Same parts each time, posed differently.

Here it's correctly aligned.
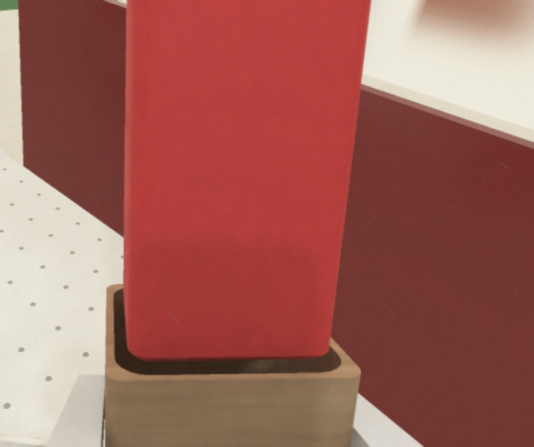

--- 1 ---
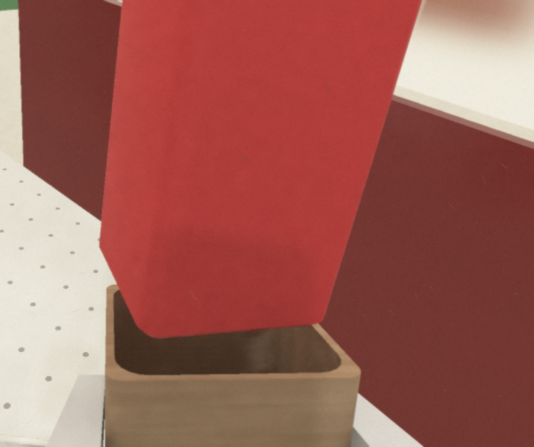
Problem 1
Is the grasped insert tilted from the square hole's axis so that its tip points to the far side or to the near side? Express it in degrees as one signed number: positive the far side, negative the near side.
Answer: 8.1
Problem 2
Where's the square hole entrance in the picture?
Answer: (212, 321)
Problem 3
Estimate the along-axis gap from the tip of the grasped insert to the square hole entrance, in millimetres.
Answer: 7.2
